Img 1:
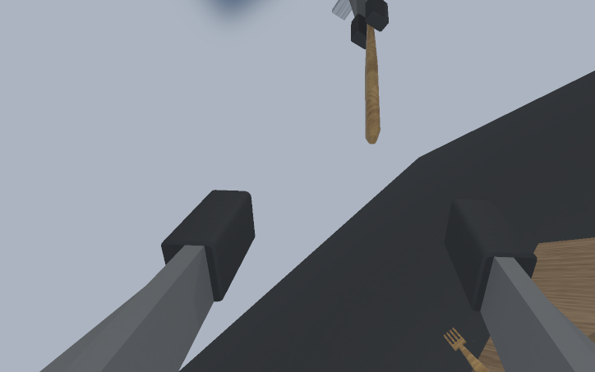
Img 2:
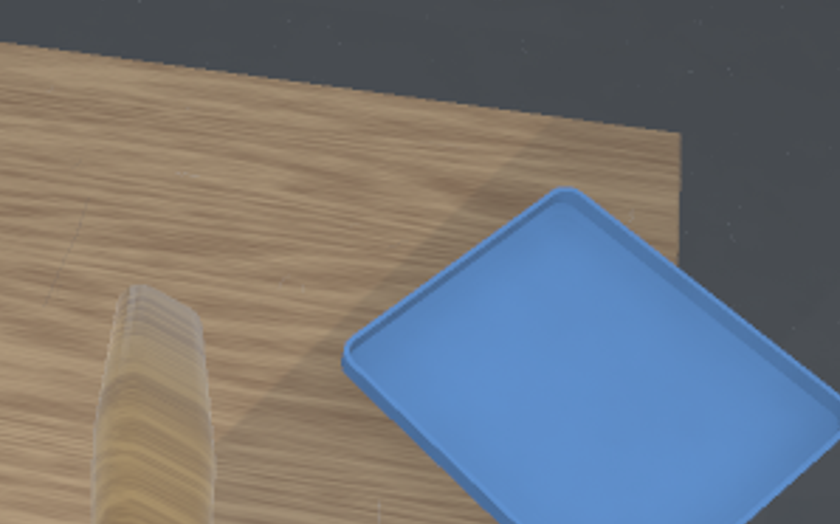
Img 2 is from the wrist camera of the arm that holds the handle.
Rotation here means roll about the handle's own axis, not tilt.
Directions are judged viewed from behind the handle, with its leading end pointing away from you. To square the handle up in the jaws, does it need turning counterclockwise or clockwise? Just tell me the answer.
Counterclockwise
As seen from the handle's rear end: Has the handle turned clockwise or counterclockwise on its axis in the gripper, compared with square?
Clockwise
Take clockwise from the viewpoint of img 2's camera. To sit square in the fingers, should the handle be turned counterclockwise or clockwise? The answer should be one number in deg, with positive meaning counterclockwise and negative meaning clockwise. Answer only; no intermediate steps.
+27.1
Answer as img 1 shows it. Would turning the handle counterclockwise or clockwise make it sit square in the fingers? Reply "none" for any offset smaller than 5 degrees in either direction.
Clockwise
